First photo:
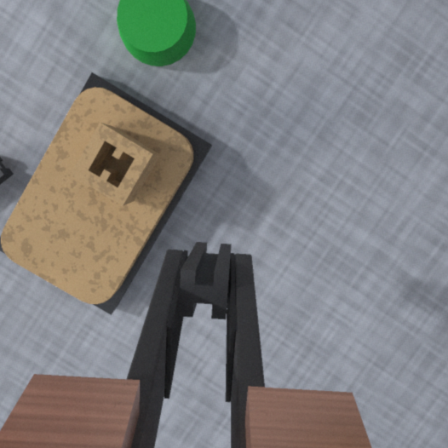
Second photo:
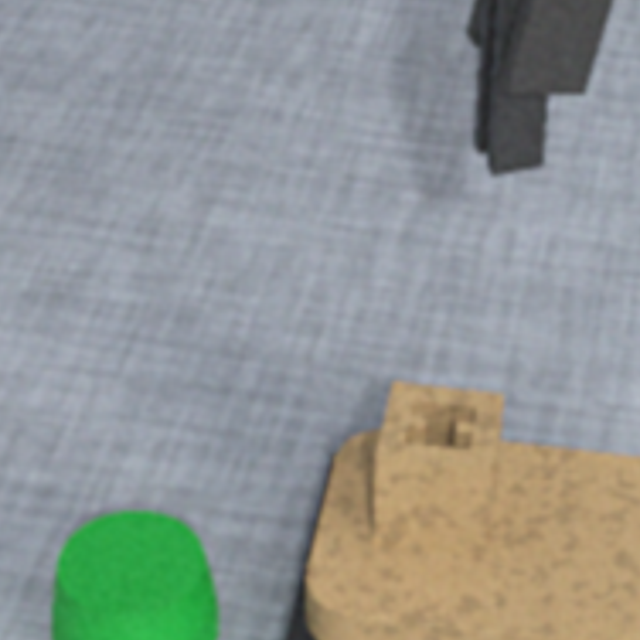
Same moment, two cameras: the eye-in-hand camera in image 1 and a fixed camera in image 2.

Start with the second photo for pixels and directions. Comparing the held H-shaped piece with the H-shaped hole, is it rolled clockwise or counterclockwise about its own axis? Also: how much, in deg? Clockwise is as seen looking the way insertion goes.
27° counterclockwise
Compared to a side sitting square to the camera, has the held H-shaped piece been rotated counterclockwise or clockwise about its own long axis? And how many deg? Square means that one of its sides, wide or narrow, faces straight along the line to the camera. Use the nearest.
24° counterclockwise
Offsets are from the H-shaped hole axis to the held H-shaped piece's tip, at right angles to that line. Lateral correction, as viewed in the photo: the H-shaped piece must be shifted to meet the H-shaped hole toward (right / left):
Left
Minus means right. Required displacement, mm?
9 mm
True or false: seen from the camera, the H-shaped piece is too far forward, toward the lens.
False
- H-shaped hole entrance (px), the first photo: [111, 164]
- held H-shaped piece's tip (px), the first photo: [212, 260]
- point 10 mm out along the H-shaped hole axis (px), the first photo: [104, 164]
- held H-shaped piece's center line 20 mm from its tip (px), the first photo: [209, 273]
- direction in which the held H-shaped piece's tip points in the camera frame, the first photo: [0.02, -0.10, 0.99]
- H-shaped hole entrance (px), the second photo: [441, 424]
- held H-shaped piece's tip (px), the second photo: [508, 156]
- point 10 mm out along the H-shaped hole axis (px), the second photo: [443, 382]
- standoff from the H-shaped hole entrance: 2.9 cm
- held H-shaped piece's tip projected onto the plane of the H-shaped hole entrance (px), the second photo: [499, 277]
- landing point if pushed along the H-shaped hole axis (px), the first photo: [215, 245]
